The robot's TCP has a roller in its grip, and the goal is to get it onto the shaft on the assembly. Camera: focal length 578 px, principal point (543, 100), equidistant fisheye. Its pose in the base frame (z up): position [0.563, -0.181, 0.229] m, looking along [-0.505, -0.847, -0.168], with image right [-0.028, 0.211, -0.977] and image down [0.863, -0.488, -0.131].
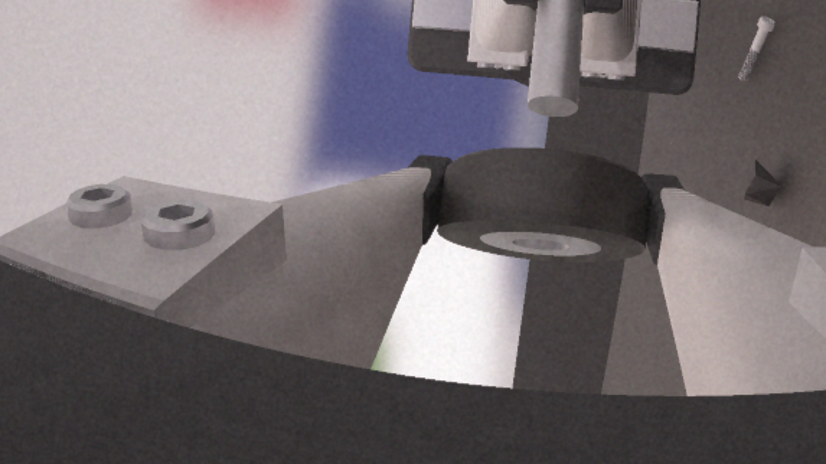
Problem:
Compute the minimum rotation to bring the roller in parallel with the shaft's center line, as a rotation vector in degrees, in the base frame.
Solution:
[0, 0, 0]

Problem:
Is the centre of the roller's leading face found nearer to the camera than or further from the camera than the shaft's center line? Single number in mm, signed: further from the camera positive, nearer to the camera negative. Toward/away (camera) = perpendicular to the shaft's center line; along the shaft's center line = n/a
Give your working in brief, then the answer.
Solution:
Leading end at (546, 180), shaft at (552, 106)
Gap along the axis ≈ 12.3 mm
Pushed straight on, it lands at (551, 115)
Its miss has a component of 8.2 px further from the camera
Scale that way ≈ 2.28 px/mm
Offset = 8.2 / 2.28 = 3.6 mm
Answer: 3.6

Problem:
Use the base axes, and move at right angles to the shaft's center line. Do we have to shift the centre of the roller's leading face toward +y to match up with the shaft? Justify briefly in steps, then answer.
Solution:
Move to the right ≈ 0.0 mm, along [0.05, 0.18, -0.98]
Move further from the camera ≈ -3.6 mm, along [-0.10, -0.98, -0.19]
y: 0.0 × 0.18 + -3.6 × -0.98 = 3.5 mm
Answer: Yes

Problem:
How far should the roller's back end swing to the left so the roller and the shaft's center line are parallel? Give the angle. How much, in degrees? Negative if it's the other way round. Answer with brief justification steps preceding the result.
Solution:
Leading end at (546, 180)
10 mm back along its center line: (541, 238)
If it were straight, that would be at (541, 238)
The difference has a component of 0.2 px to the left
At about 6.05 px/mm, that's 0.2 / 6.05 = 0.0 mm
Its back end leans asin(0.0 / 10) = 0° that way
Answer: 0

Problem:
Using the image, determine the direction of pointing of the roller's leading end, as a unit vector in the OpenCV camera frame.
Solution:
[0.08, -0.91, 0.41]

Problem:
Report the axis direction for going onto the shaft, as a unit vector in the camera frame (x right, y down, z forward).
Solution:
[0.08, -0.91, 0.41]

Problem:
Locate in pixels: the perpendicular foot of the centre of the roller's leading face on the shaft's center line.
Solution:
(546, 174)

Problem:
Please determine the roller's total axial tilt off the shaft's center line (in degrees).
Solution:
0
